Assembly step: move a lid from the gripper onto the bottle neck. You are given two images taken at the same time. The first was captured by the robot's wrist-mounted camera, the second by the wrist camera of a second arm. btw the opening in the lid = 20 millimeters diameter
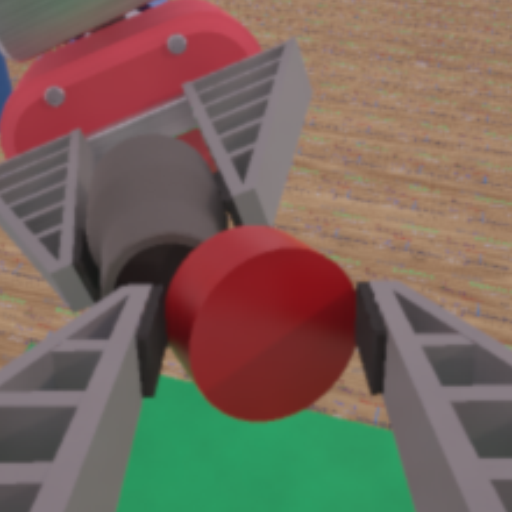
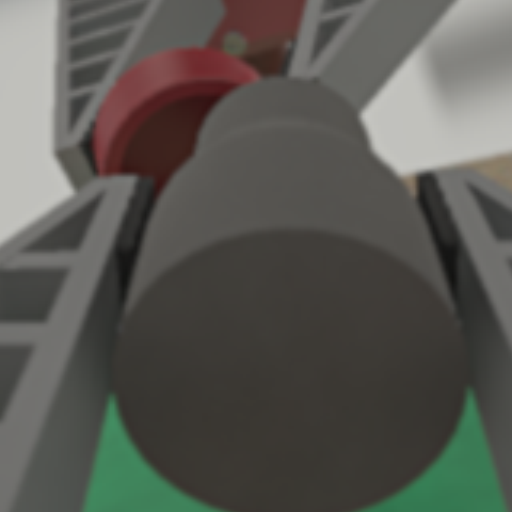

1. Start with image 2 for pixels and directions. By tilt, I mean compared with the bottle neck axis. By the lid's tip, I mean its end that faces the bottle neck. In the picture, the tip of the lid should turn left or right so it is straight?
left
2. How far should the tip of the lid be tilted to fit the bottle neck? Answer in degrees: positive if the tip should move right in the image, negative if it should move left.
-15°
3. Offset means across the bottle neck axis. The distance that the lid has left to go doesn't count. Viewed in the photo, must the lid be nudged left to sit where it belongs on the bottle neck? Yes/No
No
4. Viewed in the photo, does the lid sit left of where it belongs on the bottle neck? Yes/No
Yes
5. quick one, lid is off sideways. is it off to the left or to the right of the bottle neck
to the left
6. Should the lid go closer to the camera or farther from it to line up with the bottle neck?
Closer
